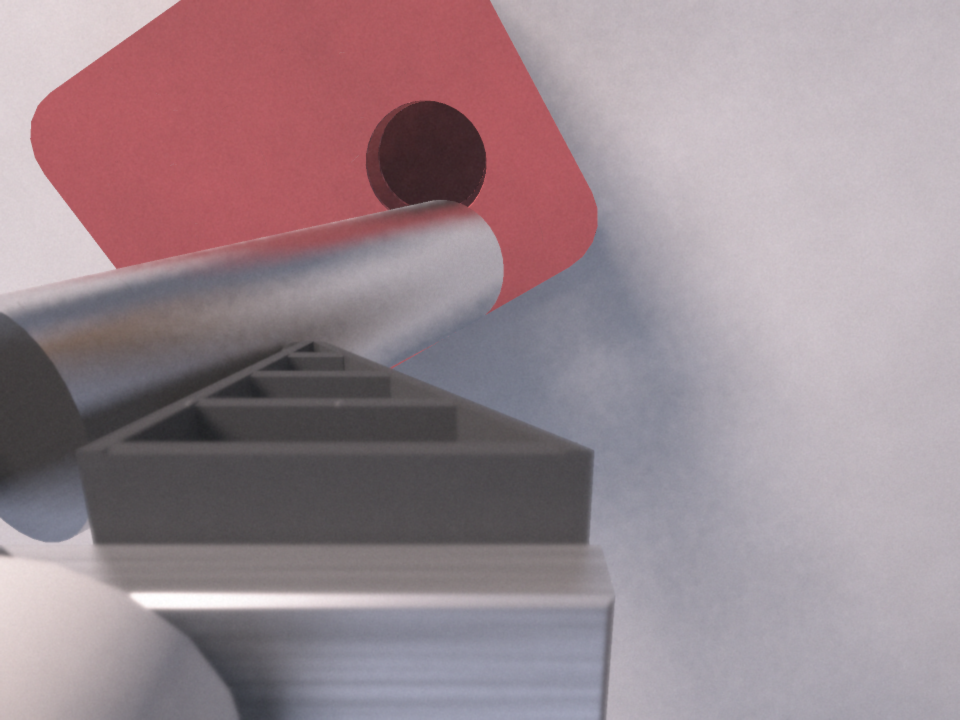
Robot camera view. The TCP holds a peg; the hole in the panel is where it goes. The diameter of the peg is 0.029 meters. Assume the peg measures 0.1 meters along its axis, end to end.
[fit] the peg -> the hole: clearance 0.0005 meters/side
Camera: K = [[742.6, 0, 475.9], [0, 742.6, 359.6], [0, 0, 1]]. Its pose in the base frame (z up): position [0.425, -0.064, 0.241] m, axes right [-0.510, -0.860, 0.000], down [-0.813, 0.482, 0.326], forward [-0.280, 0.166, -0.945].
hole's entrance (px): (426, 164)
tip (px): (445, 265)
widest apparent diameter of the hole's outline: 125 px
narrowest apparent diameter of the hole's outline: 120 px
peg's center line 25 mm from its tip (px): (383, 288)
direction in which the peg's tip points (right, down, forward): [0.46, -0.29, 0.84]
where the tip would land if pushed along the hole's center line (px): (449, 246)
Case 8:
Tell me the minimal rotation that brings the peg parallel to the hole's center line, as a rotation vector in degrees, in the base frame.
[24, -14, 0]
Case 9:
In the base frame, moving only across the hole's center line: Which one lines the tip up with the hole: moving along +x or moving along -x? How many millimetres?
20.2 mm +x
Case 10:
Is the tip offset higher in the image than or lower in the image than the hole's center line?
lower
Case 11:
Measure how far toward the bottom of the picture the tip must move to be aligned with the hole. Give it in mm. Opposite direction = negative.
-20.3
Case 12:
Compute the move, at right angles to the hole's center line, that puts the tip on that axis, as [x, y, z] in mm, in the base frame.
[20.2, -5.6, 0.0]
